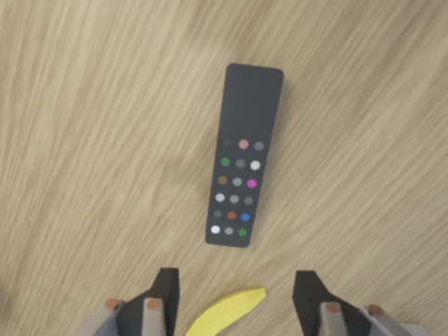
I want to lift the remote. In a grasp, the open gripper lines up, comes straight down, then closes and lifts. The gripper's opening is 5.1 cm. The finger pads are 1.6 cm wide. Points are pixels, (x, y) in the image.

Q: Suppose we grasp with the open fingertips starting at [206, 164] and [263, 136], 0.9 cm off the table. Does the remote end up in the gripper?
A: No
